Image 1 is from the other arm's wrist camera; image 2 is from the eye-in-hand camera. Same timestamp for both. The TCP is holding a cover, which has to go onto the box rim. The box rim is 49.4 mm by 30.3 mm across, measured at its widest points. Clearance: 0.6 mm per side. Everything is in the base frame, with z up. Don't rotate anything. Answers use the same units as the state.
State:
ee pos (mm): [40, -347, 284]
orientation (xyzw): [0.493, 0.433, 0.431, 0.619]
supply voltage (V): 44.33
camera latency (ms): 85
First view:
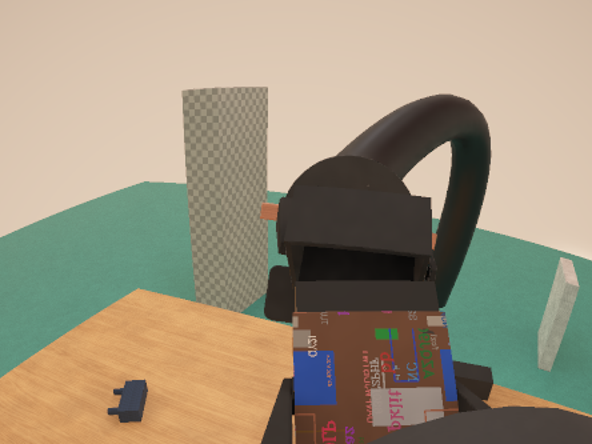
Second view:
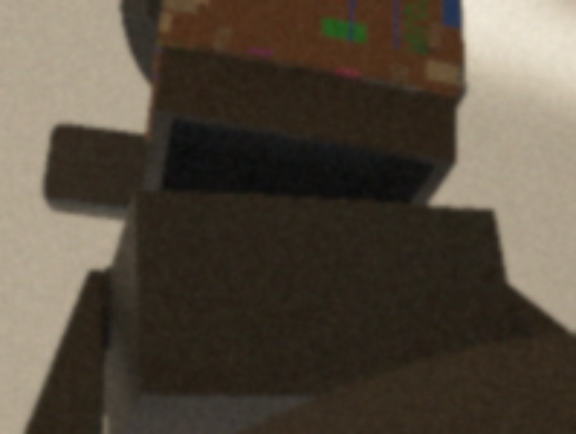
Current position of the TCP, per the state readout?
[40, -347, 284]
